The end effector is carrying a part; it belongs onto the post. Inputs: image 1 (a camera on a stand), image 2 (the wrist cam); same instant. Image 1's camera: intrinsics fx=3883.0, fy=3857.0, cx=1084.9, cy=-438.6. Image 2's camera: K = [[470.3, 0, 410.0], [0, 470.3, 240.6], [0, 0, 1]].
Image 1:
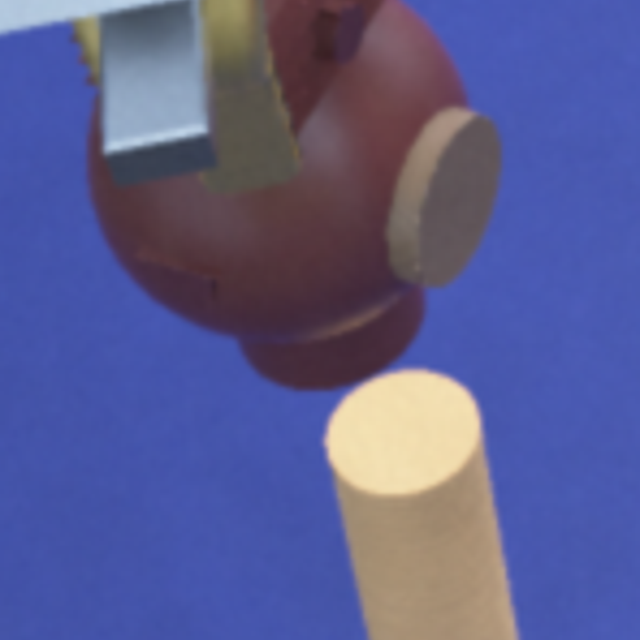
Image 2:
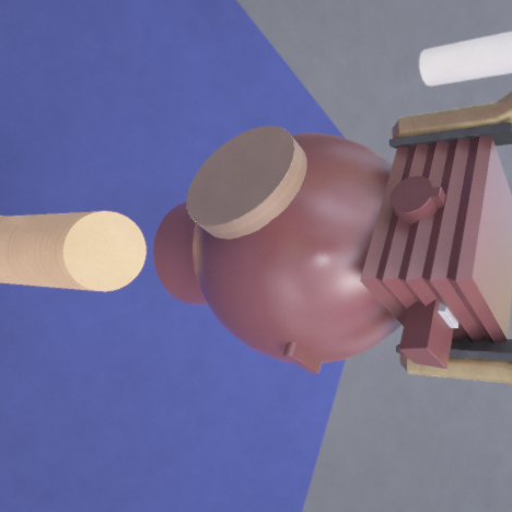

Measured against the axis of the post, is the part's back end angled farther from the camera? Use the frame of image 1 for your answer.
No

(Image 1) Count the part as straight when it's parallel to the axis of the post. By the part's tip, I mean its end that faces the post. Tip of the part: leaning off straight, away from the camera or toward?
Away

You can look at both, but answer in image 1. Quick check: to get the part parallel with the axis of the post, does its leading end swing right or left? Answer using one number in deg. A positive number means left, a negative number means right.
+3
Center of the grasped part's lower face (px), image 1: (331, 313)
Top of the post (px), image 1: (403, 432)
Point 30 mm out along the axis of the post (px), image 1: (372, 275)
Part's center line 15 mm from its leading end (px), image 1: (308, 236)
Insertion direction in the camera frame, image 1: [0.01, 0.76, 0.65]
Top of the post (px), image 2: (107, 251)
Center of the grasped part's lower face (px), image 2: (199, 252)
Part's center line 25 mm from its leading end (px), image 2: (292, 249)
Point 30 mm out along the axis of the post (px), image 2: (195, 252)
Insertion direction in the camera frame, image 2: [-0.89, 0.00, 0.46]
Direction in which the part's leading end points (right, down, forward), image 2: [-0.91, 0.03, 0.41]
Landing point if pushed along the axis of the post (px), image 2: (131, 251)
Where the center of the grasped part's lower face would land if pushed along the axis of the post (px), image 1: (358, 439)

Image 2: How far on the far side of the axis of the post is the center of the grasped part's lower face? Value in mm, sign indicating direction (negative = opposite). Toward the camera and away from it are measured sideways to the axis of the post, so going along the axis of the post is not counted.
+5.5
